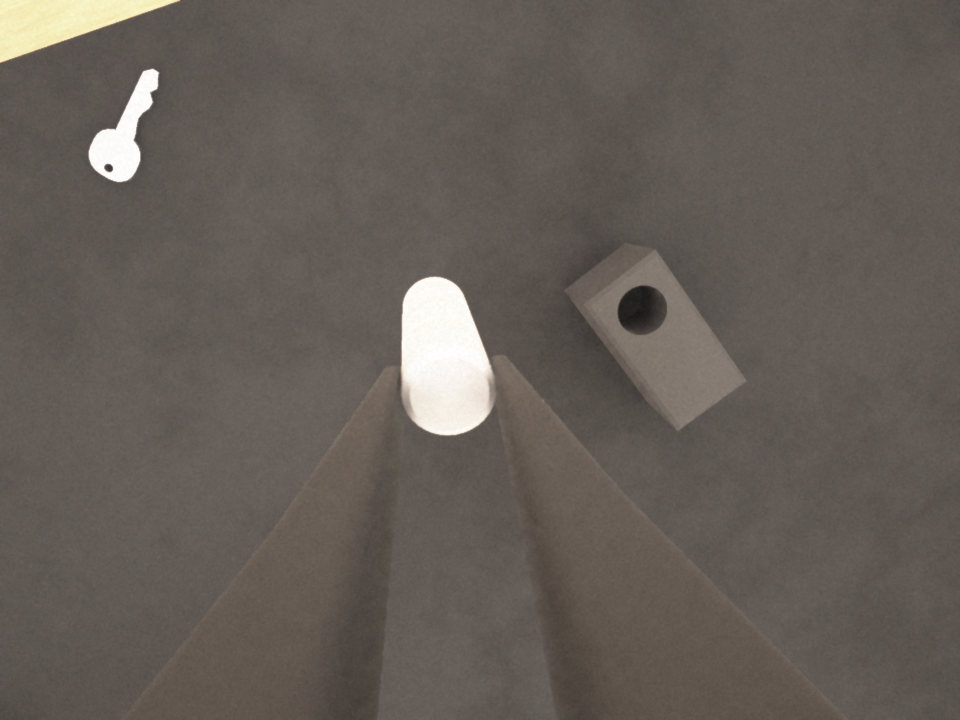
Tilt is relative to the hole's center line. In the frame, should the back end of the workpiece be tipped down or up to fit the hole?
up
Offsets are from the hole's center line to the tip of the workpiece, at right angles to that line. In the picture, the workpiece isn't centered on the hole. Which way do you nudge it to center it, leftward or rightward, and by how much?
Rightward, 85.1 mm
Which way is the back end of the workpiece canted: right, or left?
It's canted right.
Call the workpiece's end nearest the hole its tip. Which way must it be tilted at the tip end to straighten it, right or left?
right
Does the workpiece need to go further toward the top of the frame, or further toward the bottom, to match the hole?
Further toward the bottom
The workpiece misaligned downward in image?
No
